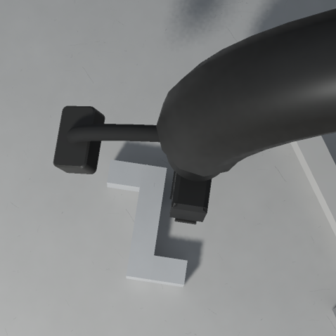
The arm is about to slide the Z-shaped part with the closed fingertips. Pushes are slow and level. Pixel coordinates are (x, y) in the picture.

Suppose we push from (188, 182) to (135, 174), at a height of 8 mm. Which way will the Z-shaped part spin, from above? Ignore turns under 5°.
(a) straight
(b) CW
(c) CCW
c
